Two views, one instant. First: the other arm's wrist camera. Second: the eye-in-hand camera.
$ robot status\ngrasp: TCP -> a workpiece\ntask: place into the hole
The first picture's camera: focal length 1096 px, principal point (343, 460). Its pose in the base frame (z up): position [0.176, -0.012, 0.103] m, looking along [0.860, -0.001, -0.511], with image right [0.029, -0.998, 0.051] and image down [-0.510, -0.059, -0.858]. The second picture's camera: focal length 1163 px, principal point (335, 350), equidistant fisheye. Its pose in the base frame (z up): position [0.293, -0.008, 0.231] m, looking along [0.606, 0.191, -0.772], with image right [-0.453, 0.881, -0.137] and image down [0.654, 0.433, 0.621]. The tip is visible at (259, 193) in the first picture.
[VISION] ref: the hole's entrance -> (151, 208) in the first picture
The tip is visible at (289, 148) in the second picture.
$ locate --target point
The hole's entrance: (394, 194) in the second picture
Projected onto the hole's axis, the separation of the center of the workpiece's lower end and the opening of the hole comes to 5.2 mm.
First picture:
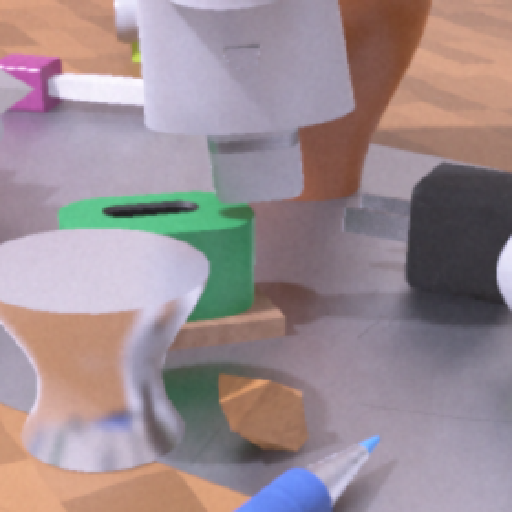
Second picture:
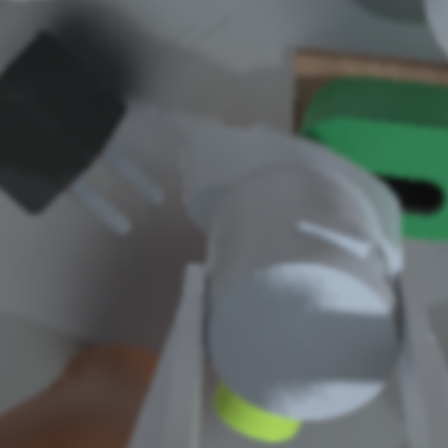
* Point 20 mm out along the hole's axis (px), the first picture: (147, 116)
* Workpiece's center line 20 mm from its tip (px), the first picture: (249, 107)
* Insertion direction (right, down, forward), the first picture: [-0.05, 0.86, 0.51]
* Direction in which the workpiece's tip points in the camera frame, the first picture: [0.05, 0.71, 0.71]
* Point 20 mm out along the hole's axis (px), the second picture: (384, 247)
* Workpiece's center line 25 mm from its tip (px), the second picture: (292, 192)
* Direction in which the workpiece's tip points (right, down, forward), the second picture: [-0.06, -0.47, 0.88]
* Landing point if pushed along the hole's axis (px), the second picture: (293, 136)
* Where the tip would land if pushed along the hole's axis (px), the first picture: (259, 217)
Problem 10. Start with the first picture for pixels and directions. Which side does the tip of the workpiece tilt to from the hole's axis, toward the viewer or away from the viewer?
Away
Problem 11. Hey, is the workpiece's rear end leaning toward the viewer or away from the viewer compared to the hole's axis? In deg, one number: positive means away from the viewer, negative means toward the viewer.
-13.6
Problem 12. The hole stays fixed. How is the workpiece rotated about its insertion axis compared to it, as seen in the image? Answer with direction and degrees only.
clockwise 17.9 degrees
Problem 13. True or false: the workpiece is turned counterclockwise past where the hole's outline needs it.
False
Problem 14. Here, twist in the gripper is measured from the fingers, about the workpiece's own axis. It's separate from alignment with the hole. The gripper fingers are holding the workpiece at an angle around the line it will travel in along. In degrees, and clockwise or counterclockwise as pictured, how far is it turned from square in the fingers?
17.9 degrees, clockwise
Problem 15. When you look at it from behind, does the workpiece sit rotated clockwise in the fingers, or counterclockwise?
clockwise
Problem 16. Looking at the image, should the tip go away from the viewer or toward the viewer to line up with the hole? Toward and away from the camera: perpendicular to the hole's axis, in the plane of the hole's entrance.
Away
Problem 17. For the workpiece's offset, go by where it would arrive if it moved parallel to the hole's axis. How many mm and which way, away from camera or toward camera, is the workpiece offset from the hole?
4.5 mm toward the camera.
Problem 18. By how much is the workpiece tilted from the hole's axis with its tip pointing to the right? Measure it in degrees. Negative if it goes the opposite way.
7.1
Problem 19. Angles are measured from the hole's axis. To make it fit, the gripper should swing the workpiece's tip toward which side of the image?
Left
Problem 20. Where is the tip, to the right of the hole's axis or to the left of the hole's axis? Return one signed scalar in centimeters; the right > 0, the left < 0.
2.35
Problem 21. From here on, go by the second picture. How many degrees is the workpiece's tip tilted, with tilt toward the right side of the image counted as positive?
-8.5°
